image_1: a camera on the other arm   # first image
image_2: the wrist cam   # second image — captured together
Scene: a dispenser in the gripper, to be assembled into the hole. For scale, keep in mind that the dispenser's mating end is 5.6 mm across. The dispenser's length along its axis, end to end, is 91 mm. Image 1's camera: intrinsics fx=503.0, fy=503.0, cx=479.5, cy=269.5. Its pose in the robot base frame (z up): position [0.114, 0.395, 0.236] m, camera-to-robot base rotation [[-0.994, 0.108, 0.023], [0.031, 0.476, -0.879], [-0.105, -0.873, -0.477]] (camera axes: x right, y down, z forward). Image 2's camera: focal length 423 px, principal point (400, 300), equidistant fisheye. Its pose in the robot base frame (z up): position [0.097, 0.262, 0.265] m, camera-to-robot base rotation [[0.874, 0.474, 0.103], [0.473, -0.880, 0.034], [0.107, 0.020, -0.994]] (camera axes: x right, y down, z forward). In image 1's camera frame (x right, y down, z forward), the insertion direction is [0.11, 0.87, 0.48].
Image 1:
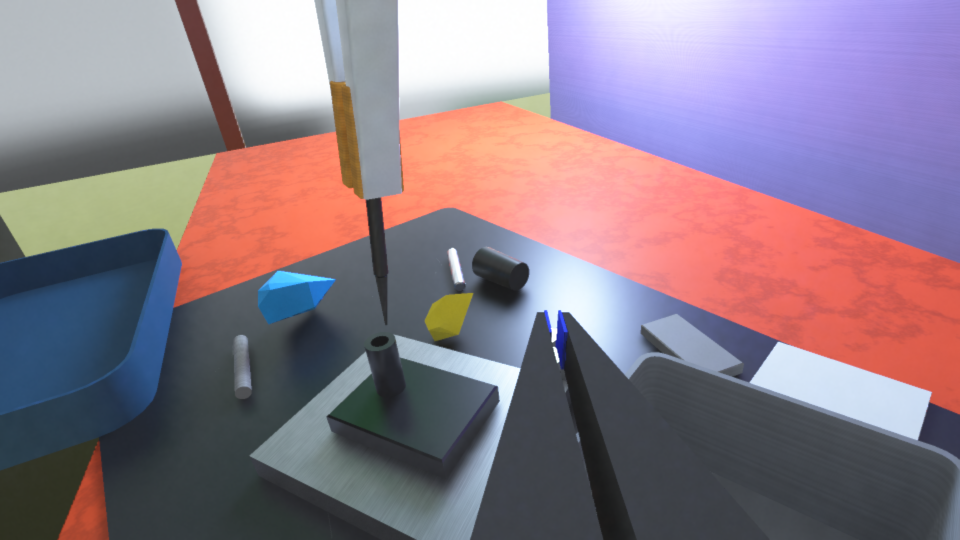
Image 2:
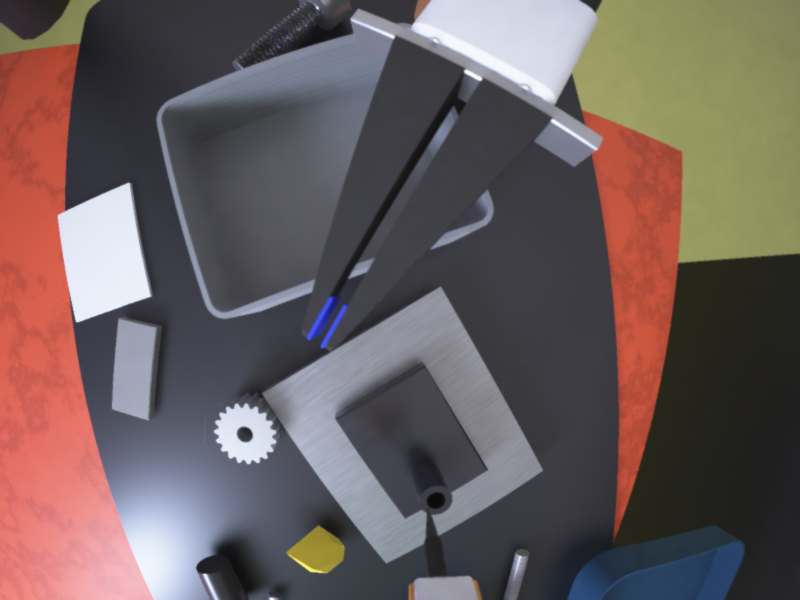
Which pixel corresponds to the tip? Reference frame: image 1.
(386, 324)

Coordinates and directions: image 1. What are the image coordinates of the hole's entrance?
(379, 341)

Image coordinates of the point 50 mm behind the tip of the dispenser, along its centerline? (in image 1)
(376, 226)

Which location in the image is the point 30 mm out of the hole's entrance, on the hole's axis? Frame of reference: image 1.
(366, 287)

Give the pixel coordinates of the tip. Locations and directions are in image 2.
(428, 509)

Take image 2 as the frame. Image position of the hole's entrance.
(436, 500)

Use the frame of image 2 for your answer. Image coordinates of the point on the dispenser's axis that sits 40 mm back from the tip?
(435, 561)

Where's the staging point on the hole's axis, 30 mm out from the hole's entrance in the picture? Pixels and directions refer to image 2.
(450, 535)

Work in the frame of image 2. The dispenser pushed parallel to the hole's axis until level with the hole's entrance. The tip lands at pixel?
(425, 501)

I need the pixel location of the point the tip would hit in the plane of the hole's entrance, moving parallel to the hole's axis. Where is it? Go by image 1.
(389, 337)

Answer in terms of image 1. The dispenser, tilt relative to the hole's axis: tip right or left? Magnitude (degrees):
Left, 6°

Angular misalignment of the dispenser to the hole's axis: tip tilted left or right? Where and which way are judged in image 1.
Left

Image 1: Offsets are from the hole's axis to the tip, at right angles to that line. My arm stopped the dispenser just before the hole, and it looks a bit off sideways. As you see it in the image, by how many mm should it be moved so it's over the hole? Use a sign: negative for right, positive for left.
+5 mm

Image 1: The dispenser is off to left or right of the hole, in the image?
Right

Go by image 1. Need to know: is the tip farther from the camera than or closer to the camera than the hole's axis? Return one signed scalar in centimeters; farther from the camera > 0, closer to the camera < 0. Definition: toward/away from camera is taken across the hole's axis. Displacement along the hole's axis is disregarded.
+0.1
